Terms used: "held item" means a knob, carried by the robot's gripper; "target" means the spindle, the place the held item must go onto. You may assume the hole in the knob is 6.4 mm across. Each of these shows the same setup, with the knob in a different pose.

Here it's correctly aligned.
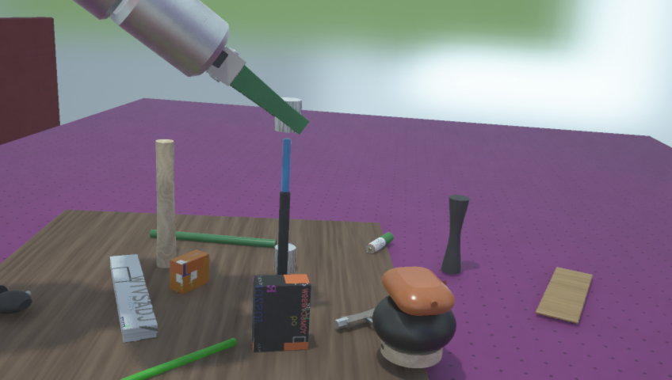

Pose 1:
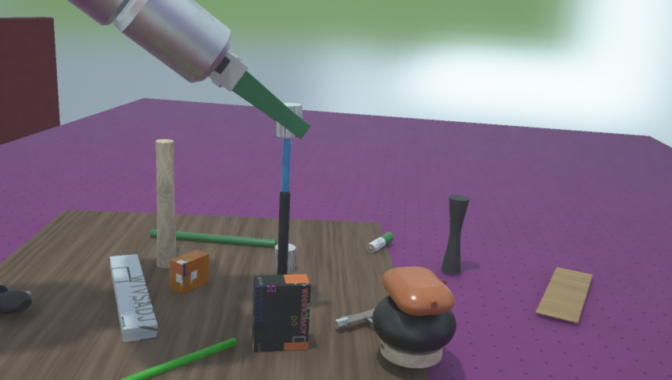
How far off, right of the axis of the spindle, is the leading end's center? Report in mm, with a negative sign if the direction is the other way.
1.4
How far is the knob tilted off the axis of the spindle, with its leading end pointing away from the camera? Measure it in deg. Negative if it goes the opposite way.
-1
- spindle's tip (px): (287, 138)
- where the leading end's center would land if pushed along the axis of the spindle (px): (289, 138)
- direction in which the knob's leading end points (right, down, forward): [-0.01, 0.96, 0.26]
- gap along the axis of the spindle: 2.6 mm

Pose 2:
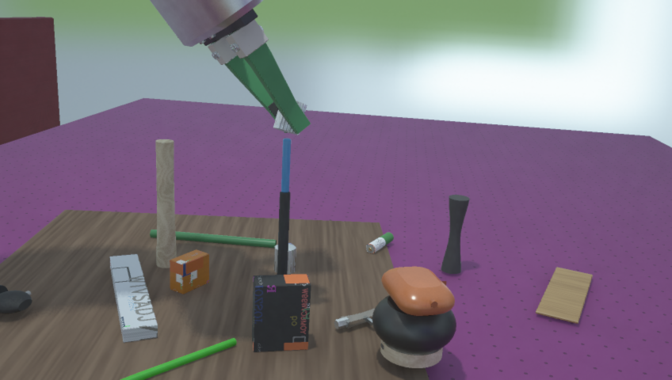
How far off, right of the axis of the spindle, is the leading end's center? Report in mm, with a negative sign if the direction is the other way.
-0.9
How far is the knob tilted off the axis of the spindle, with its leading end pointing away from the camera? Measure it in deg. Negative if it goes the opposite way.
-15
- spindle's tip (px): (287, 138)
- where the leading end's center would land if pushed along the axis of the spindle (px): (285, 137)
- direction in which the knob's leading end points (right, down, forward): [-0.27, 0.96, -0.01]
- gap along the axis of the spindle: 4.9 mm
